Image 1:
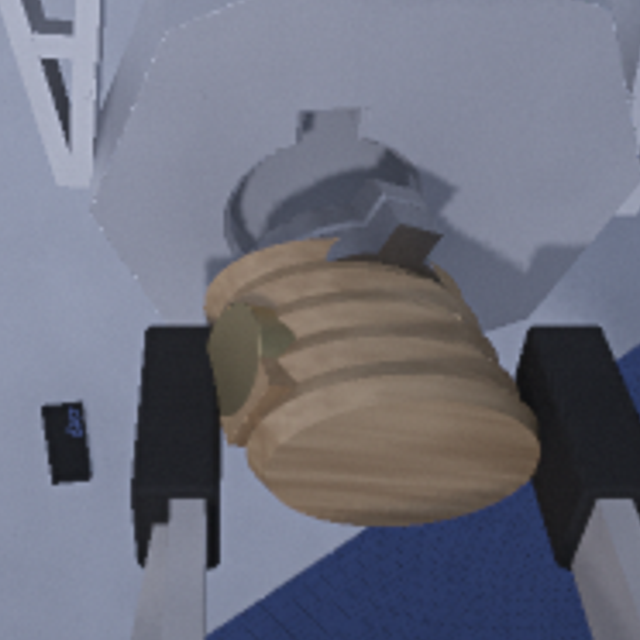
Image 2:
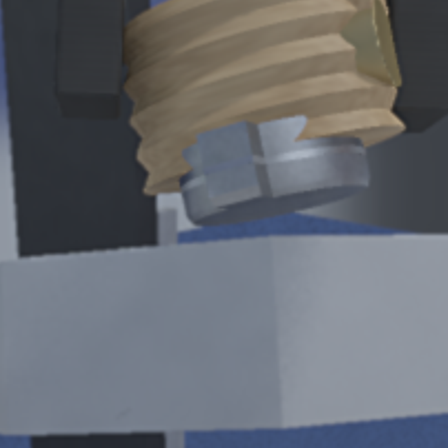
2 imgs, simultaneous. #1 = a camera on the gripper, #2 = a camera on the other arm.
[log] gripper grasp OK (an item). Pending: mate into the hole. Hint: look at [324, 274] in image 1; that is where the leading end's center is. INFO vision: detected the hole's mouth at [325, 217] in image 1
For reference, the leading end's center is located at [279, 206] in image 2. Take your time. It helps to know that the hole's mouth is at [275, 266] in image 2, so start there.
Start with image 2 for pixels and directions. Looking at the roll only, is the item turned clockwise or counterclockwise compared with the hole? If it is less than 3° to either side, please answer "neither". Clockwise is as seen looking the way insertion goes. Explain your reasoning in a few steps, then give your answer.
Across its leading end, its midline runs from [200, 226] to [363, 185]
Matched to the hole, that would run from [193, 223] to [364, 190]
So it's rolled about 27° clockwise
Final answer: clockwise
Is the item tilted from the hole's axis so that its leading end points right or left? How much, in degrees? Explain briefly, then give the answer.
Leading end at [279, 206]
20 mm back along its center line: [249, 62]
If it were straight, that would be at [270, 59]
The difference has a component of 21.2 px left
At about 7.44 px/mm, that's 21.2 / 7.44 = 2.8 mm
Its tail end leans asin(2.8 / 20) = 8° that way, so its leading end points right
Final answer: right, 8°
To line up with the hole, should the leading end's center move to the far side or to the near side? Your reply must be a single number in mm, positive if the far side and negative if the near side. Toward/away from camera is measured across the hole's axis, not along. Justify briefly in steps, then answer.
Image 2: leading end at [279, 206], hole at [275, 266]
Image 1: leading end at [324, 274], hole at [325, 217]
Let g be the gap along the axis, d the offset away from image 2's camera, and s the offset to the right in image 2
s ≈ 1.0 mm
In image 2 it looks 8.0 mm out along the axis: 1.0 g - 0.07 d = 8.0
In image 1 it looks 7.1 mm out along the axis: 0.68 g + 0.67 d - 0.28 s = 7.1
Solving: g = 8.2 mm, d = 2.7 mm
Final answer: -2.7
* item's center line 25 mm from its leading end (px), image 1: [397, 439]
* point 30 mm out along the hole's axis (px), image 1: [373, 402]
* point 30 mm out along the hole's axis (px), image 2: [261, 41]
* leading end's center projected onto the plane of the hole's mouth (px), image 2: [283, 267]
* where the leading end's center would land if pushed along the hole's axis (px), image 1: [314, 231]
